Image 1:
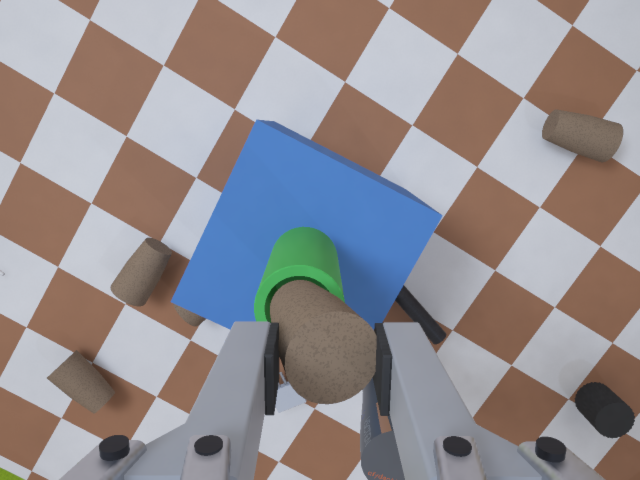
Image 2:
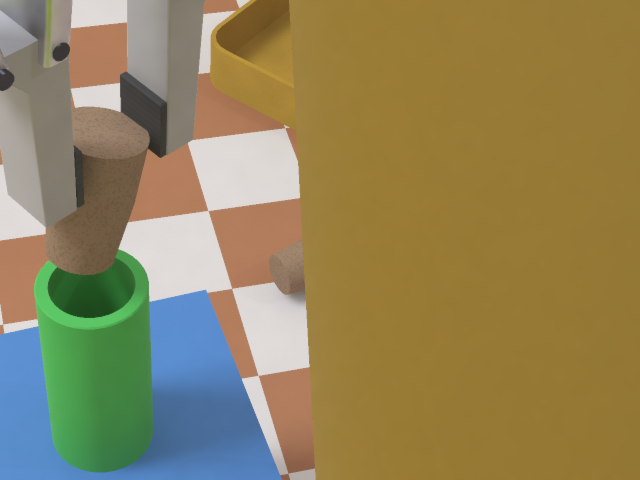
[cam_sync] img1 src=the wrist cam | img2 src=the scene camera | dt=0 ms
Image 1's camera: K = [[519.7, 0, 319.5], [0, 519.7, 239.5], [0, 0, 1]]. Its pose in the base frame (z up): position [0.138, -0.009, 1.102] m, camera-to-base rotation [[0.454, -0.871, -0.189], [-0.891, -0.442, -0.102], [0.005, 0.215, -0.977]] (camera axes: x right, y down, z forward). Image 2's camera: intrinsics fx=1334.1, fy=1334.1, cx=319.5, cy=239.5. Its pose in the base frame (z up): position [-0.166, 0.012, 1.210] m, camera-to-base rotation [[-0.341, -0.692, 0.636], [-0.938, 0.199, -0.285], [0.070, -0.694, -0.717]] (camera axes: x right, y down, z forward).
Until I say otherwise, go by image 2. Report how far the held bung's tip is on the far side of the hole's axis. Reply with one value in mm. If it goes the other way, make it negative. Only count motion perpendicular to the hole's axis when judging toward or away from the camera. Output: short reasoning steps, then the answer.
Image 2: tip at (80, 253), hole at (91, 285)
Image 1: tip at (298, 307), hole at (299, 309)
Let g be the gap along the axis, d the offset away from image 2's camera, and s the offset to the right in image 2
s ≈ -2.4 mm
In image 2 it looks 8.8 mm out along the axis: 0.67 g + 0.74 d = 8.8
In image 1 it looks -0.5 mm out along the axis: 0.34 g - 0.8 d + 0.48 s = -0.5
Solving: g = 9.6 mm, d = 3.2 mm
Answer: 3.2

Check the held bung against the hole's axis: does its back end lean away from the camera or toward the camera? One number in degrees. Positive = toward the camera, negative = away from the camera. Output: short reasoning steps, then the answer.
If it were straight, the held bung would be seen about 44° from end-on
It's seen about 54° from end-on
Its back end leans 54 - 44 = 10° away from the camera, so its tip points toward the camera
Answer: -10

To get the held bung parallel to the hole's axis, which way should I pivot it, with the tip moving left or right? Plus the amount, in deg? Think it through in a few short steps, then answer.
Tip at (80, 253)
30 mm back along its center line: (96, 161)
If it were straight, that would be at (73, 172)
The difference has a component of 23.8 px right
At about 3.94 px/mm, that's 23.8 / 3.94 = 6.0 mm
Its back end leans asin(6.0 / 30) = 12° that way, so its tip points left
Answer: right, 12°

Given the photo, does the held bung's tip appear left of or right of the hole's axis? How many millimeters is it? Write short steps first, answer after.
Tip at (80, 253), hole at (91, 285)
Gap along the axis ≈ 9.5 mm
Pushed straight in, it lands at (82, 277)
Its miss has a component of 8.7 px left
Scale that way ≈ 3.68 px/mm
Offset = 8.7 / 3.68 = 2.4 mm
Answer: left, 2.4 mm
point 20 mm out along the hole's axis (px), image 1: (297, 332)
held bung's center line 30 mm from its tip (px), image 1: (323, 344)
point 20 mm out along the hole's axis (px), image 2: (87, 234)
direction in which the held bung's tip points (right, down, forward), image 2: [-0.24, 0.80, 0.55]
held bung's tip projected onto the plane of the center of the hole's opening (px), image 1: (299, 298)

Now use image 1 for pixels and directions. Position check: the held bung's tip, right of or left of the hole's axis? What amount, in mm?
left, 0.4 mm
